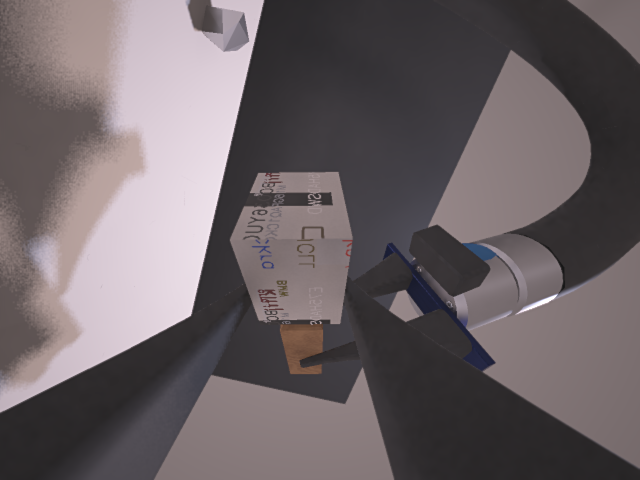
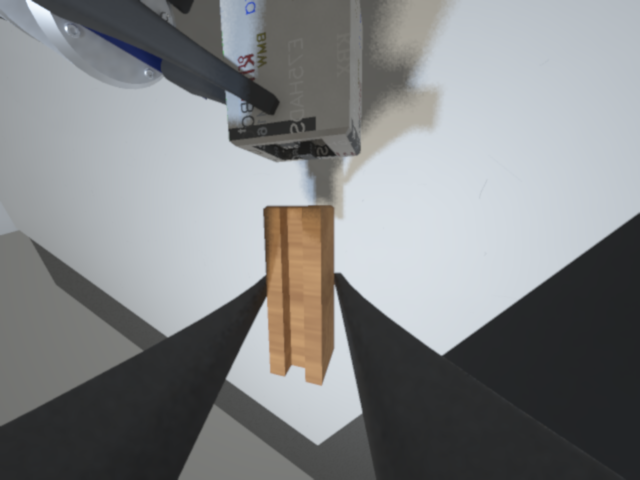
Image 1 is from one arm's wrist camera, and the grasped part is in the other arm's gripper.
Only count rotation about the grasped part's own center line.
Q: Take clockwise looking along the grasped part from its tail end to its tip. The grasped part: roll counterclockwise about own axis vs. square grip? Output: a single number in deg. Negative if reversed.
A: 17
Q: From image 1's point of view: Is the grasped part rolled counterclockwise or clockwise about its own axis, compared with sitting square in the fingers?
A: Clockwise
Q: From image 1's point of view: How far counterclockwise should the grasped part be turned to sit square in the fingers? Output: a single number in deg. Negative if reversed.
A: 17
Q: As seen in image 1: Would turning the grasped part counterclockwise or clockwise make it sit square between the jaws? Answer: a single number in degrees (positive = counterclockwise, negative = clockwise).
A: 17
